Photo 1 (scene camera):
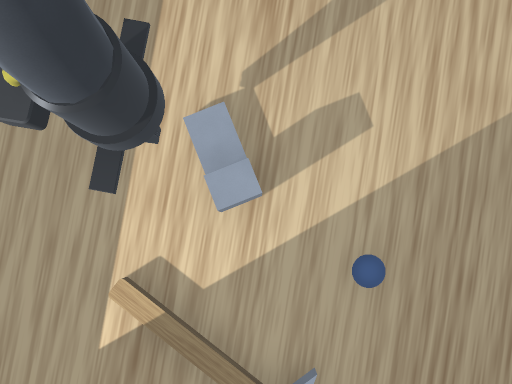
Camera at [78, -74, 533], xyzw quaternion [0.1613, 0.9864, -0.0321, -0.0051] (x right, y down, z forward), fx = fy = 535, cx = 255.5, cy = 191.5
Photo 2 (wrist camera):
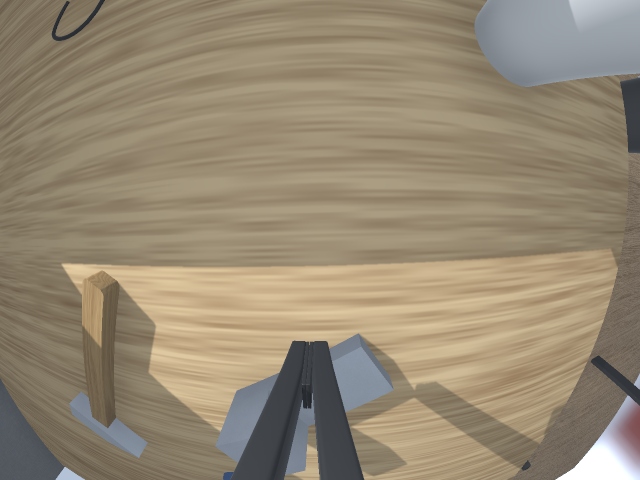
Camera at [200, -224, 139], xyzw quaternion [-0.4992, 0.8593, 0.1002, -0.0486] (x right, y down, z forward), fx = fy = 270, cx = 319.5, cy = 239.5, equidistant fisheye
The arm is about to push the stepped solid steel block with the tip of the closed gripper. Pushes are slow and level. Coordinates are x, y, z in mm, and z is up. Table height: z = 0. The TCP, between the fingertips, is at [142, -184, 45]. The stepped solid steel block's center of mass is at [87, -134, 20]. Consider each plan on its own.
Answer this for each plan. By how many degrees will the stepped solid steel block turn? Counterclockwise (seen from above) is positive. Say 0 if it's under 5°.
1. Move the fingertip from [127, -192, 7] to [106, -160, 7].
-15
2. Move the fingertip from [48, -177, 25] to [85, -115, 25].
-37
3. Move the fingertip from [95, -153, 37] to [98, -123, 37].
15
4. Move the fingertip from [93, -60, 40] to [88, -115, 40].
0
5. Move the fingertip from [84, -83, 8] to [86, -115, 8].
0
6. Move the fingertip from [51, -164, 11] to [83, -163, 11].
26
